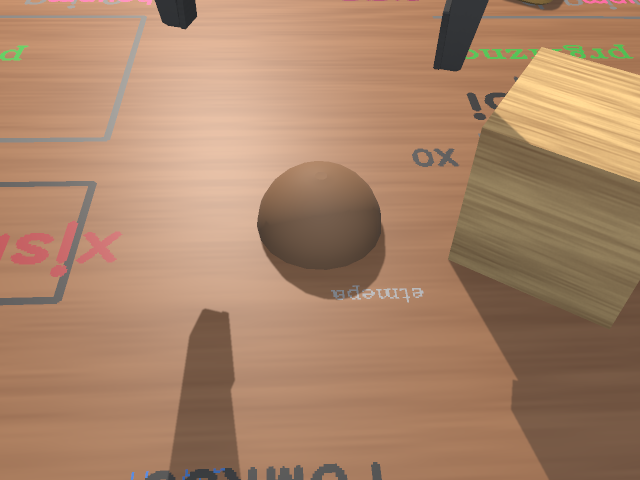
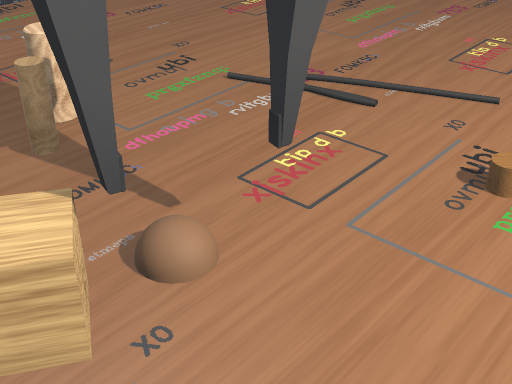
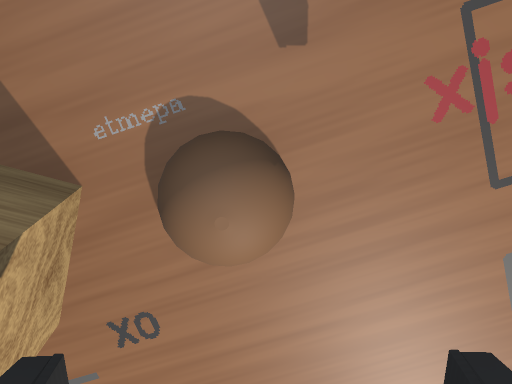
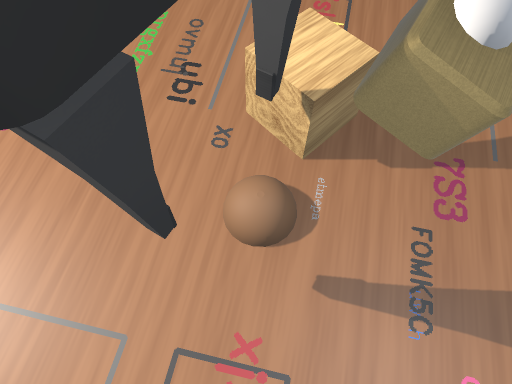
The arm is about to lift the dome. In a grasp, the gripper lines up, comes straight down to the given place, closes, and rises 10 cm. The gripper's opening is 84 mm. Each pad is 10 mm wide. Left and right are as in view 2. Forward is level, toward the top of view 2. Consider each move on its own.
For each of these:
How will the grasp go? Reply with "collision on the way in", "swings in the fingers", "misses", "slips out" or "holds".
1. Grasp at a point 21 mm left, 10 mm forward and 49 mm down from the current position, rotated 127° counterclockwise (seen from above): slips out
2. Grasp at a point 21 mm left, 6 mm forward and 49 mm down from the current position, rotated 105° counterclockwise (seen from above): slips out
